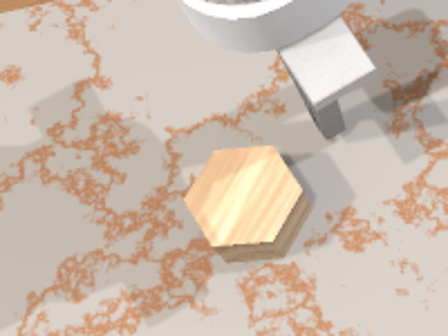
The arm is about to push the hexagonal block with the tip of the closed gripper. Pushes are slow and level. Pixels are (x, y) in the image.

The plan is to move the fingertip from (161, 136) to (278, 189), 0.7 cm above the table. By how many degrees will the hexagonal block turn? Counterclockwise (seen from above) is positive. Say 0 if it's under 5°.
-49
